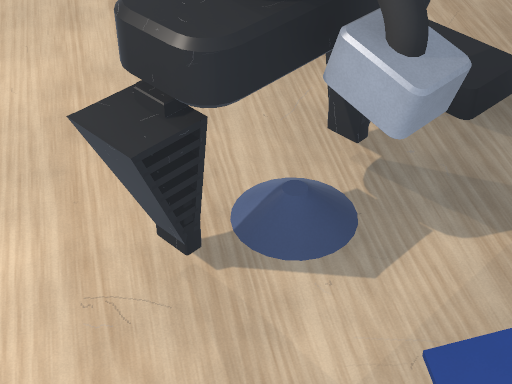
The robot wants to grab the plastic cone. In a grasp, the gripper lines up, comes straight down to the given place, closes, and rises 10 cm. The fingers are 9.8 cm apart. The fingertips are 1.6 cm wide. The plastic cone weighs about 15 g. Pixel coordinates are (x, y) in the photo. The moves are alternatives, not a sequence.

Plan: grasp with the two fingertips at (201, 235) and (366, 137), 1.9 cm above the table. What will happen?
The fingers miss it, and close on air.

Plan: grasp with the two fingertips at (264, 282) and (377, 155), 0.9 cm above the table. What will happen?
It slips out of the fingers as they lift.
